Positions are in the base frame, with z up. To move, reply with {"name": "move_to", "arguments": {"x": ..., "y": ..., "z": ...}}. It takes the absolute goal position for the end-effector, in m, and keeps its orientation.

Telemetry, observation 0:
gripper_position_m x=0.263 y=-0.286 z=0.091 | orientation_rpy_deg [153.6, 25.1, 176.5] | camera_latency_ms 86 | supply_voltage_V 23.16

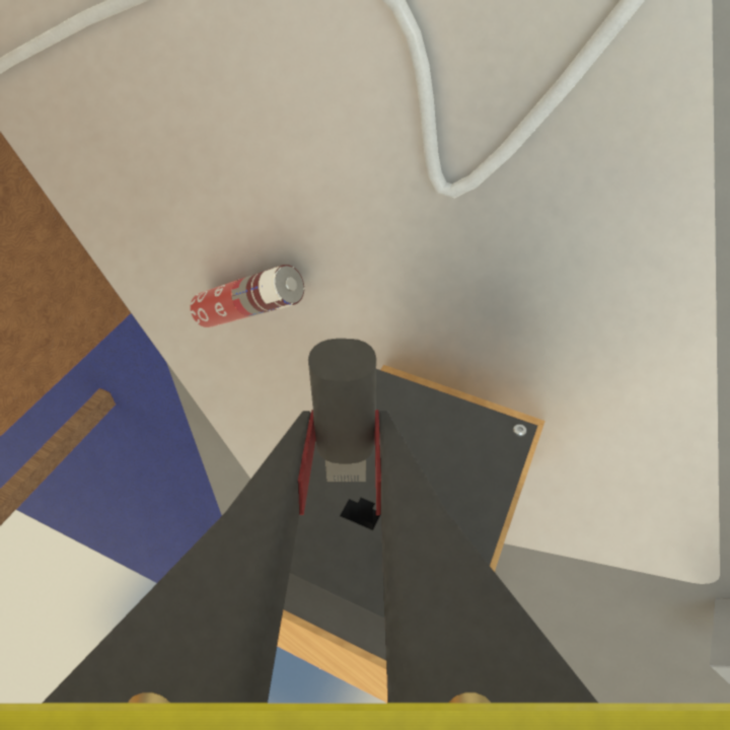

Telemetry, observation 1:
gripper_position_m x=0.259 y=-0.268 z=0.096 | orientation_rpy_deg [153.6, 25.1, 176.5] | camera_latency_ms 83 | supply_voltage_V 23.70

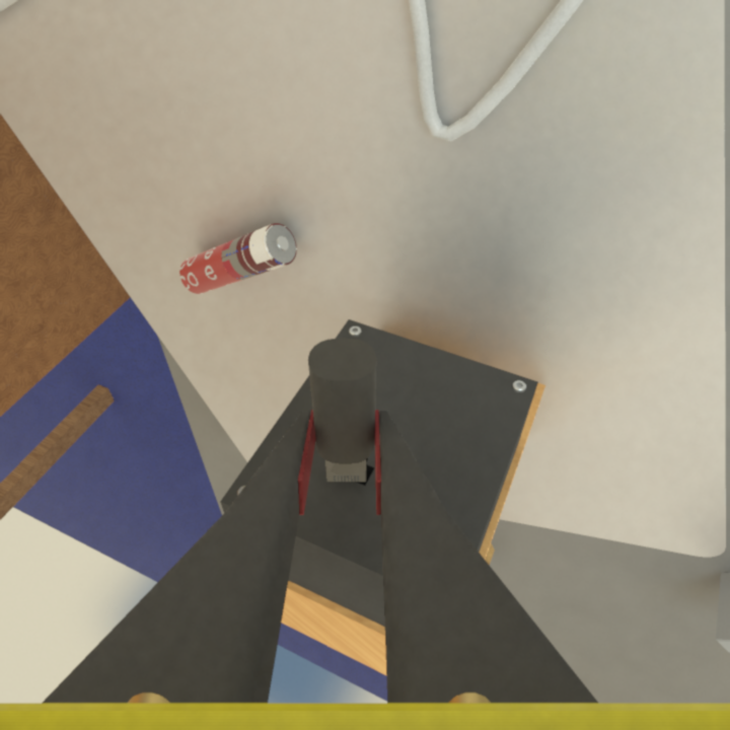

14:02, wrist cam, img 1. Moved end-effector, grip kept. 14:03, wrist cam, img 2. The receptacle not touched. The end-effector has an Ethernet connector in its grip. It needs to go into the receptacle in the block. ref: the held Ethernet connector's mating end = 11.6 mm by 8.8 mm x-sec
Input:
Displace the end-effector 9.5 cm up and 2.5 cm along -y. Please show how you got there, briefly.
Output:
Now at x=0.259 y=-0.268 z=0.096
Move by x=0.000 y=-0.025 z=0.095
x: 0.259 + 0.000 = 0.259
y: -0.268 - 0.025 = -0.293
z: 0.096 + 0.095 = 0.191
Final answer: {"name": "move_to", "arguments": {"x": 0.259, "y": -0.293, "z": 0.191}}
